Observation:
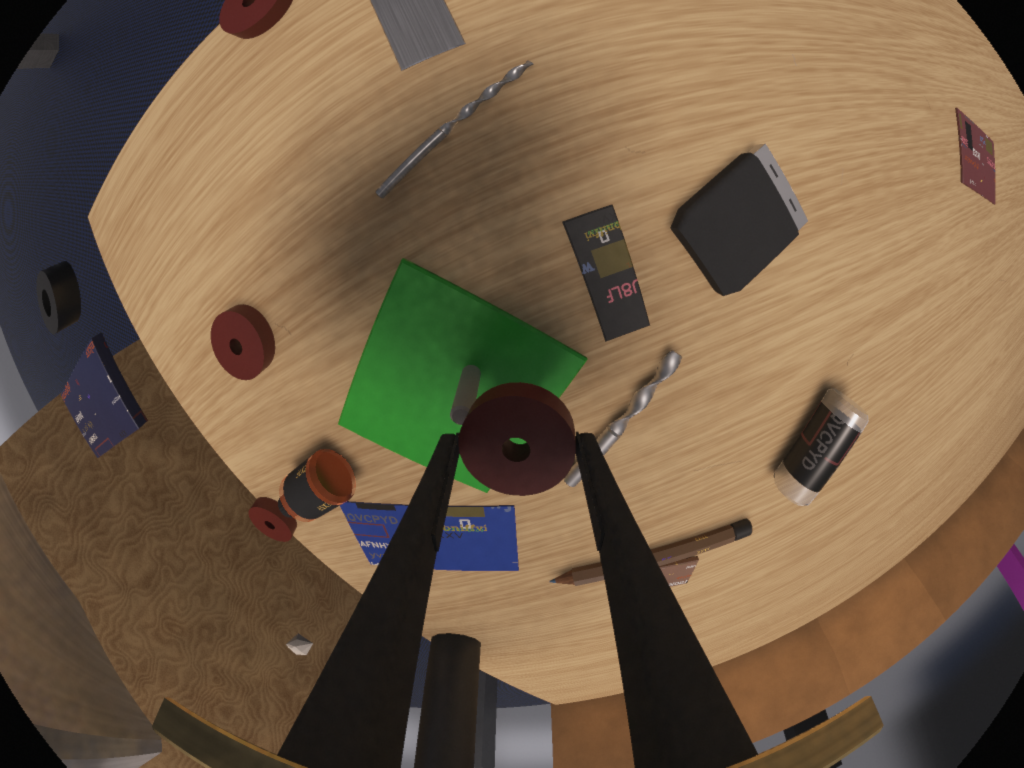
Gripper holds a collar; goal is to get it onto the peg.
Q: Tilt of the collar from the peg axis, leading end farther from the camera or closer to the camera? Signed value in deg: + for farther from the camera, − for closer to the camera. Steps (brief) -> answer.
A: Leading end at (519, 432)
10 mm back along its center line: (515, 453)
If it were straight, that would be at (520, 457)
The difference has a component of 2.9 px closer to the camera
At about 3.24 px/mm, that's 2.9 / 3.24 = 0.9 mm
Its back end leans asin(0.9 / 10) = 5° that way, so its leading end points farther from the camera
Answer: 5
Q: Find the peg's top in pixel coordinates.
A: (461, 416)
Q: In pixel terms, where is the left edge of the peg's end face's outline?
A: (452, 415)
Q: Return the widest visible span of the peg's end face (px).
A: 18 px
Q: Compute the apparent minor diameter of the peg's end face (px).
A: 15 px
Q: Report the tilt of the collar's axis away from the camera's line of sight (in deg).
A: 31°
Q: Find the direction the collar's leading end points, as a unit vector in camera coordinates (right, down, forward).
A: [0.12, -0.38, 0.92]
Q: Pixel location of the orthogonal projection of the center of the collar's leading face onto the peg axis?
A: (459, 425)
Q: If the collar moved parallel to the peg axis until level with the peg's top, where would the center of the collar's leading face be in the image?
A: (519, 423)
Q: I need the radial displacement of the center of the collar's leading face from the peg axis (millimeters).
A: 15.9 mm
